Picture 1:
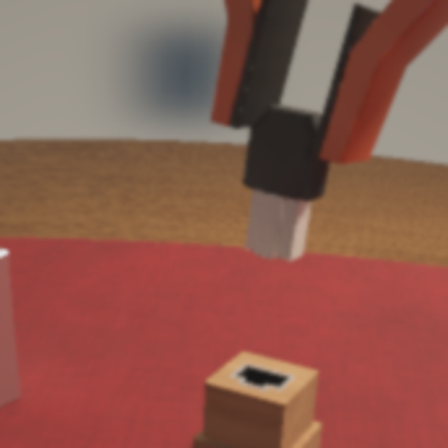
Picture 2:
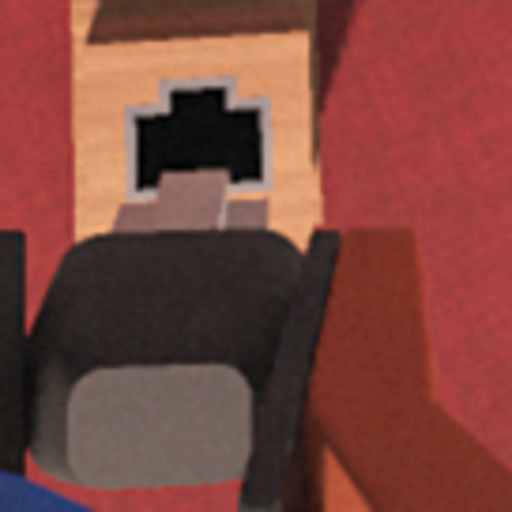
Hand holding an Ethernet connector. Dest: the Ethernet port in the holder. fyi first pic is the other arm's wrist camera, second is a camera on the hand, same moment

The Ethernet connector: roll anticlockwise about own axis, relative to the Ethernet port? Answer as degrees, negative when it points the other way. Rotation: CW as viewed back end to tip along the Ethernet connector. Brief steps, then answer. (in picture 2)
Across its tip, its midline runs from x=120, y=245 to x=270, y=239
Matched to the Ethernet port, that would run from x=120, y=247 to x=269, y=237
So it's rolled about 2° clockwise
Answer: -2
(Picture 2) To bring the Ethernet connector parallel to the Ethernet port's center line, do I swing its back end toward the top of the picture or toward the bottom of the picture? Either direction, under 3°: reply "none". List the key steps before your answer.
Tip at x=195, y=242
30 mm back along its center line: x=165, y=398
If it were straight, that would be at x=199, y=383
The difference has a component of 12.8 px toward the bottom of the picture
At about 16.8 px/mm, that's 12.8 / 16.8 = 0.8 mm
Its back end leans asin(0.8 / 30) = 2° that way, so its tip points toward the top of the picture
Answer: none
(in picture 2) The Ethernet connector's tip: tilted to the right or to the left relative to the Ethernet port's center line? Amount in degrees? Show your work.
Tip at x=195, y=242
30 mm back along its center line: x=165, y=398
If it were straight, that would be at x=199, y=383
The difference has a component of 34.3 px to the left
At about 16.6 px/mm, that's 34.3 / 16.6 = 2.1 mm
Its back end leans asin(2.1 / 30) = 4° that way, so its tip points to the right
Answer: 4° right
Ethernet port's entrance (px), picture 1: x=262, y=376
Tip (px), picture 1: x=273, y=252
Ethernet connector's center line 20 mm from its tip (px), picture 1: x=286, y=169
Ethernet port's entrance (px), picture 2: x=199, y=148
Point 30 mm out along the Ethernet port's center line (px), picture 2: x=203, y=236
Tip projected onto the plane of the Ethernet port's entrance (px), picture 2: x=192, y=144
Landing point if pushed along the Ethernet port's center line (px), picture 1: x=264, y=377
